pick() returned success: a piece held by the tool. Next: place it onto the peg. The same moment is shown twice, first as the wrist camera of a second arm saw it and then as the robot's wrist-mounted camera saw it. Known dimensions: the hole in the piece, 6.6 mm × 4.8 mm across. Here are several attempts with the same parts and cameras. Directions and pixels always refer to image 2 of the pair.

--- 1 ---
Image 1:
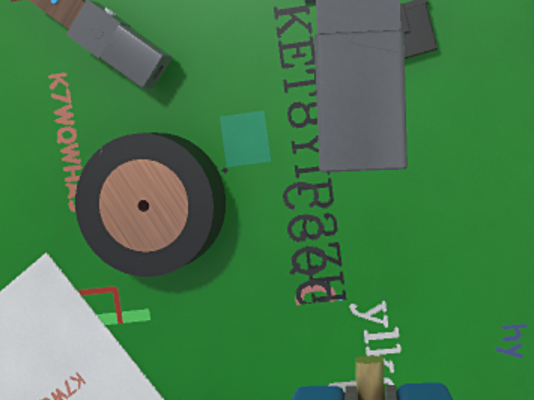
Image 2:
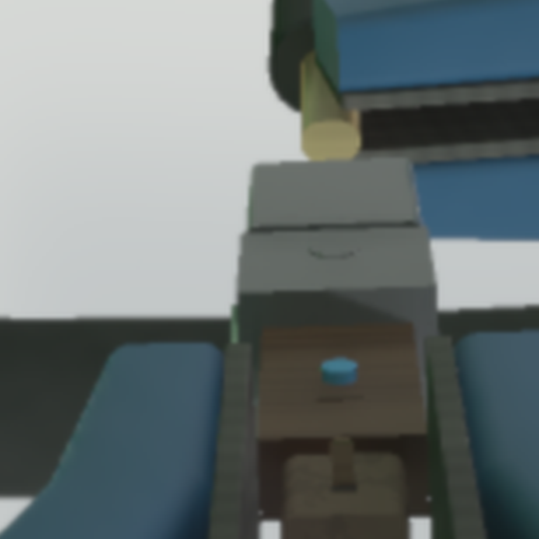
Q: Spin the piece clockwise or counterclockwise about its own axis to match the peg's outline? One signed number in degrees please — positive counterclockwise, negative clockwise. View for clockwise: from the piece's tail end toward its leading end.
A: 0
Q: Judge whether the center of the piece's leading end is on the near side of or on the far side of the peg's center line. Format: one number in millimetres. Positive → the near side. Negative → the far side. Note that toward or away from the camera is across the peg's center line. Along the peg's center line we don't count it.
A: 0.0
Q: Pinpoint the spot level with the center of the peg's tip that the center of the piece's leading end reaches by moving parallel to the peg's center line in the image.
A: (330, 142)
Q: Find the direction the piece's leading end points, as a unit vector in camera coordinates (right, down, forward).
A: [0.06, -0.26, 0.96]
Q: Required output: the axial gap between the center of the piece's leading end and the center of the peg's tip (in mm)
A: 29.4

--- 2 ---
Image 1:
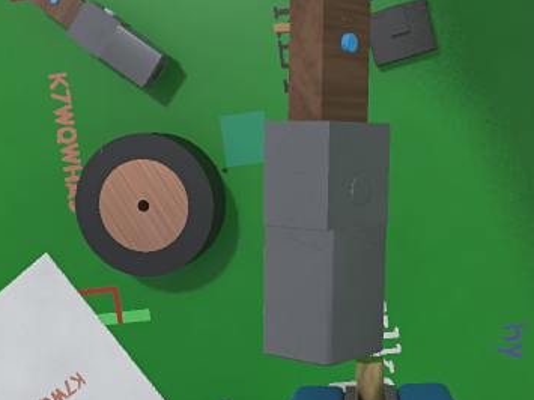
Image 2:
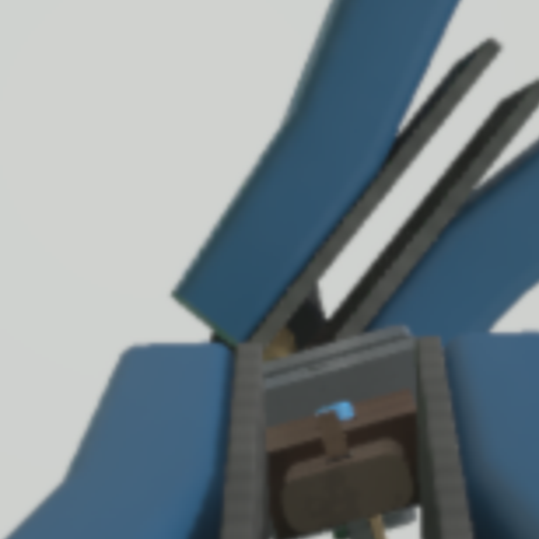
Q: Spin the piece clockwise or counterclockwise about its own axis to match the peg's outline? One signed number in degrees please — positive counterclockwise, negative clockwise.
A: 35
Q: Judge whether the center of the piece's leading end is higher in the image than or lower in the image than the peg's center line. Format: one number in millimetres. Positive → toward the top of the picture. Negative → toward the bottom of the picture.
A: -1.9
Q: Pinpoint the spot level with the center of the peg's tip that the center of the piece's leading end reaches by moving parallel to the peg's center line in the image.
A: (348, 408)
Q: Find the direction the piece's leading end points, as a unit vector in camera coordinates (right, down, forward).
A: [0.08, 0.04, 1.00]
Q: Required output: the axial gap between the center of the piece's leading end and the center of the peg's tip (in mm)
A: 1.8

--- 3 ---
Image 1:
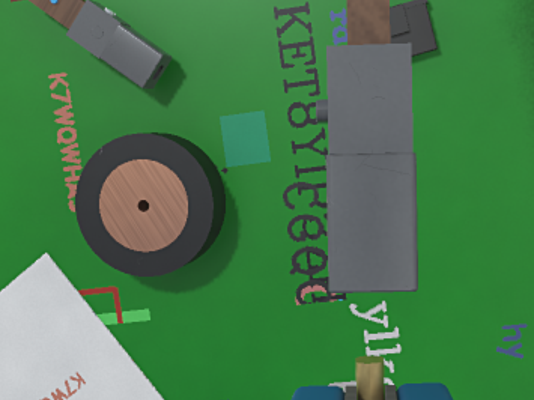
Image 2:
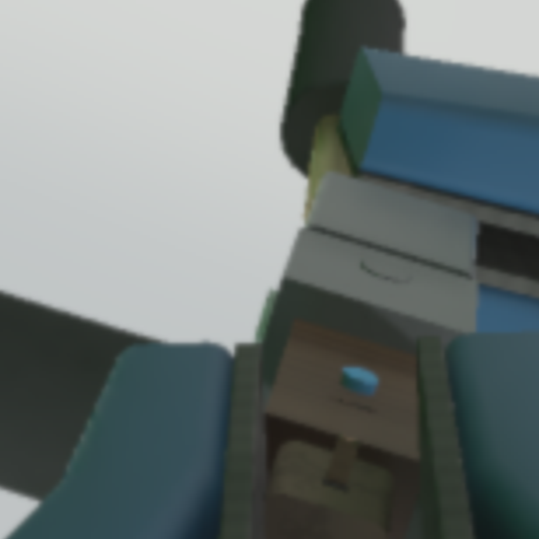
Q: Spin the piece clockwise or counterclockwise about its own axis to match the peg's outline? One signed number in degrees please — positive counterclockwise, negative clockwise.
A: 0
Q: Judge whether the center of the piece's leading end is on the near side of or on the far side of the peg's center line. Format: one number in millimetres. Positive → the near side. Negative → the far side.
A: -0.1
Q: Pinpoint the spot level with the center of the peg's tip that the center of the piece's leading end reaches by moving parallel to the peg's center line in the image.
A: (382, 222)
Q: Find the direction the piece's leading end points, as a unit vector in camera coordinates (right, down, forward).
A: [0.15, -0.21, 0.97]
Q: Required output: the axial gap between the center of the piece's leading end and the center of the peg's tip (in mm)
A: 11.7
